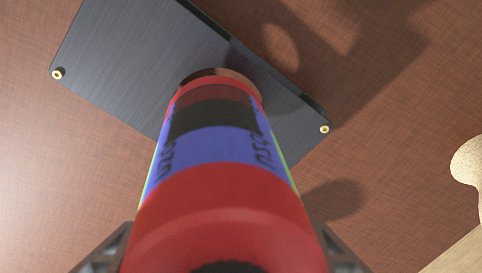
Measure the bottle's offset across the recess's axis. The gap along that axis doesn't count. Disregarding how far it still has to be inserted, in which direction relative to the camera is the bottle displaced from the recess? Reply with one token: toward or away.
toward
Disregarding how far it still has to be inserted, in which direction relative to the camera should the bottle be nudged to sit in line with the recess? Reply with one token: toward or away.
away
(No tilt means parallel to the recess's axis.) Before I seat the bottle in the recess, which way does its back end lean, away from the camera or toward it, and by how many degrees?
Toward the camera, by 6 degrees.
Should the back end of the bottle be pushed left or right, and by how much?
Left, 4°
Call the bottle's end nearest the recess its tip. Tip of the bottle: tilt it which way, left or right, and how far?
4° to the right
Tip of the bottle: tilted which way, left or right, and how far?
4° to the left
